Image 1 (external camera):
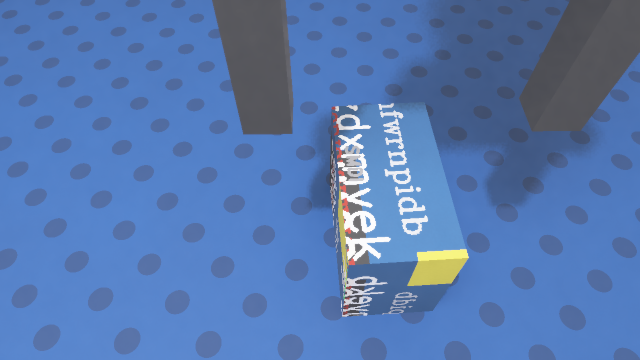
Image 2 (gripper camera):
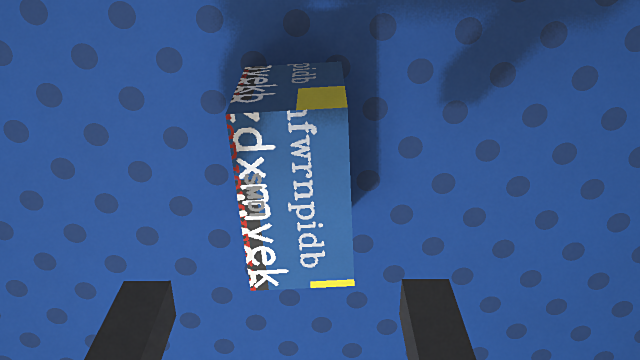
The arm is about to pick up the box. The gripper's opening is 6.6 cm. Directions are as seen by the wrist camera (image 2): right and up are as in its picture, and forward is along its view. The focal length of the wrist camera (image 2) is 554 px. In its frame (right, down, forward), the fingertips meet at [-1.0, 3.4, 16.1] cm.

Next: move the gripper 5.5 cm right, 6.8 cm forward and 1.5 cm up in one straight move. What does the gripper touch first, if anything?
The box

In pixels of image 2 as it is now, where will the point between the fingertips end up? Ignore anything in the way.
[428, 226]

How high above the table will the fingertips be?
2.6 cm

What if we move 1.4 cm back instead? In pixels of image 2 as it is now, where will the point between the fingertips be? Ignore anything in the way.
[283, 308]

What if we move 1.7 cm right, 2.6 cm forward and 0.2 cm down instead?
[343, 286]

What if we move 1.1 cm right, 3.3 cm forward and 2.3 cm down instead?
[322, 341]
